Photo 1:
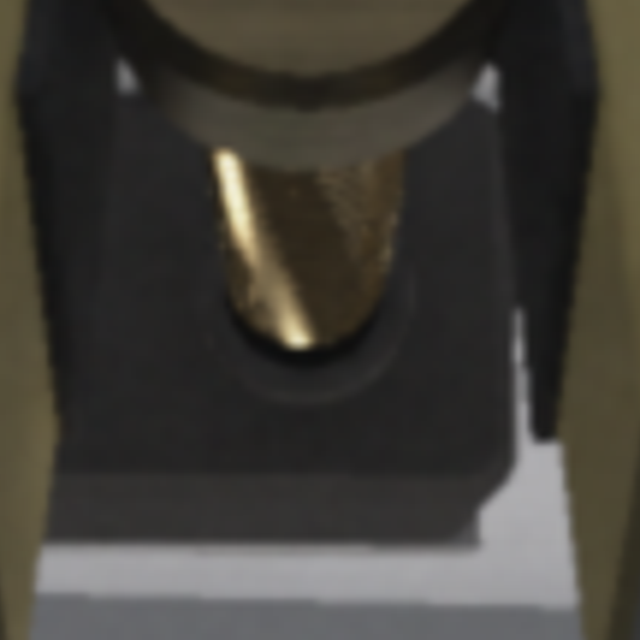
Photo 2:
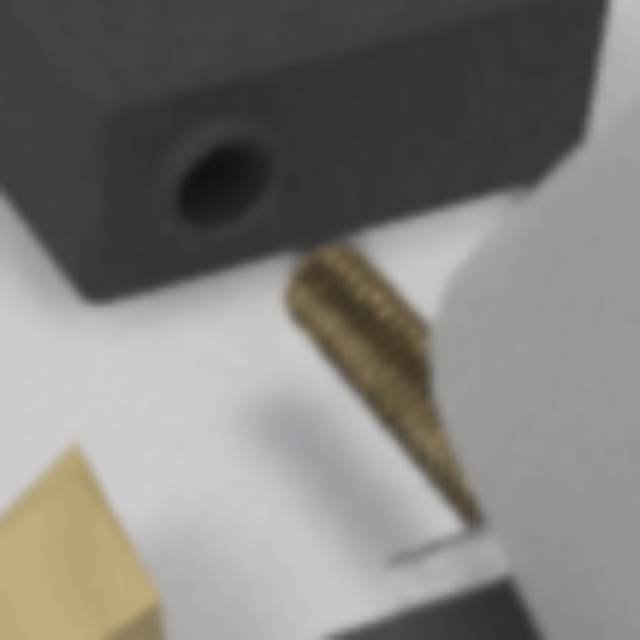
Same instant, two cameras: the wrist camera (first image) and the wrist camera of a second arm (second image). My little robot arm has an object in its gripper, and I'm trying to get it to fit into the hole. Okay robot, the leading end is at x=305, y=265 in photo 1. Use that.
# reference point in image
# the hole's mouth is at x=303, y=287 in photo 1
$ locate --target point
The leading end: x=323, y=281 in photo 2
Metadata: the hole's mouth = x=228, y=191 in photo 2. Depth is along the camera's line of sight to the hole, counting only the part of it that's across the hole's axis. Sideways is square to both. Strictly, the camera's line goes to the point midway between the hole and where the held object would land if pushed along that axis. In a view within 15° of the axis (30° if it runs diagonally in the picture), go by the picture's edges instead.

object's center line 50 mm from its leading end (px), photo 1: x=306, y=41
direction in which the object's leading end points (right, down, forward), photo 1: [0.02, 0.37, 0.93]
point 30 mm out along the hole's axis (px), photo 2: x=364, y=343
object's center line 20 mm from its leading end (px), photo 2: x=423, y=395
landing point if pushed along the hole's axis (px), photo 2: x=228, y=175
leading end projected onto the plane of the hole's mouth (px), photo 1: x=305, y=317
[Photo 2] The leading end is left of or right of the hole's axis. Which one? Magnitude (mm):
right, 1 mm
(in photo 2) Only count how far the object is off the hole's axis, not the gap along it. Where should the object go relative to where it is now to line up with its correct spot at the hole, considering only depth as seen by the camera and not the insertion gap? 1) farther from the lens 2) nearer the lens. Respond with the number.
1
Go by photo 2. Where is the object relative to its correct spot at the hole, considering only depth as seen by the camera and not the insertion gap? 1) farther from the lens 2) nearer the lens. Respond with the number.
2
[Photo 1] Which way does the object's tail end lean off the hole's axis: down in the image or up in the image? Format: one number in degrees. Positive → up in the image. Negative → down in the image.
1
